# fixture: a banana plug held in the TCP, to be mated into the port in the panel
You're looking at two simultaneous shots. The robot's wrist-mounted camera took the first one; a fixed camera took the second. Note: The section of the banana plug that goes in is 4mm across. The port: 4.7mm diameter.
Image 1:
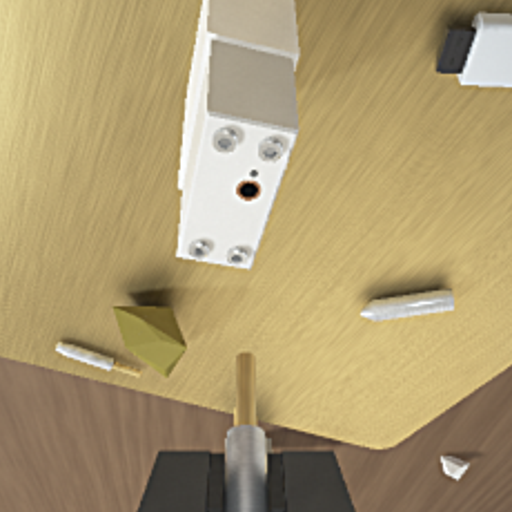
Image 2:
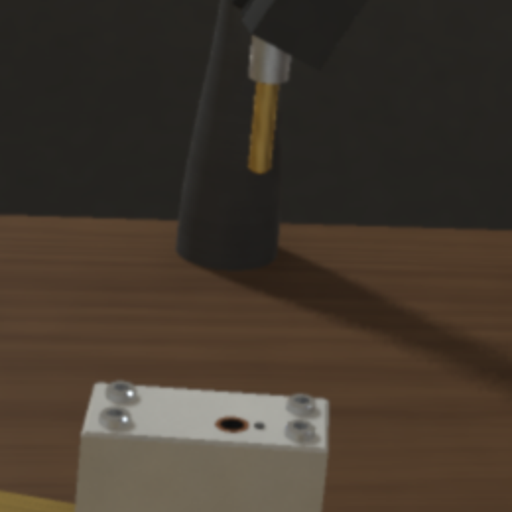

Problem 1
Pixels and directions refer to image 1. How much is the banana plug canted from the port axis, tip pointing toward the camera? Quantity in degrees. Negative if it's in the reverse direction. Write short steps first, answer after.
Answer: If it were straight, the banana plug would be seen about 54° from end-on
It's seen about 54° from end-on
Its tail end leans 54 - 54 = 0°
Answer: 0
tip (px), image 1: [245, 355]
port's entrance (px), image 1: [248, 190]
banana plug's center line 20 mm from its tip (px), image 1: [246, 444]
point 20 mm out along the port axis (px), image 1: [249, 247]
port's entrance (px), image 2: [232, 424]
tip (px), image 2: [259, 170]
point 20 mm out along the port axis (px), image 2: [241, 328]
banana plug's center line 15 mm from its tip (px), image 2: [266, 93]
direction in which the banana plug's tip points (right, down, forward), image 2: [-0.13, 0.96, 0.24]
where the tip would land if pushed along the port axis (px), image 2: [233, 422]
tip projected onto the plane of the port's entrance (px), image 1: [245, 188]
